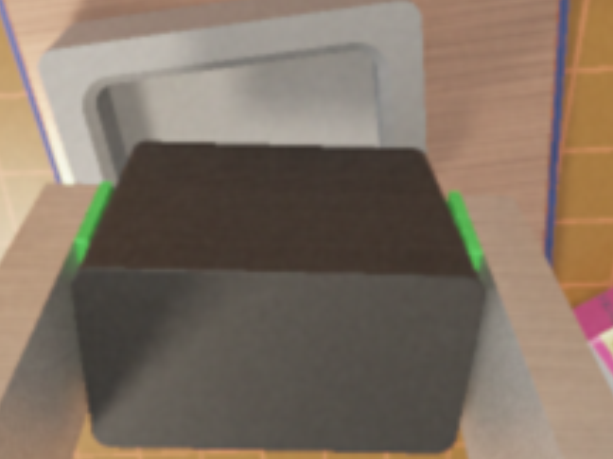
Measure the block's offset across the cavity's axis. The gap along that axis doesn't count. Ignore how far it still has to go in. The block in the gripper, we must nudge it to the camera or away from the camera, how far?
To the camera, 4 mm.
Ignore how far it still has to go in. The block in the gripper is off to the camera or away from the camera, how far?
Away from the camera, 4 mm.
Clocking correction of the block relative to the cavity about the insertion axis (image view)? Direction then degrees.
CCW 10 deg
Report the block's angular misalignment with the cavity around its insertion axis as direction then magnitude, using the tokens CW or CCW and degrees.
CW 10
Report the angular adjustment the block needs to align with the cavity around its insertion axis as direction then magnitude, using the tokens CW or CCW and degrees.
CCW 10
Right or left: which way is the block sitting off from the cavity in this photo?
right
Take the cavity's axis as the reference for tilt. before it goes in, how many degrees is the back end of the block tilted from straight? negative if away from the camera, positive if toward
+2°
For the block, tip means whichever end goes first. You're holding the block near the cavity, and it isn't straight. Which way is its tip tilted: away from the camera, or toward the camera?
away
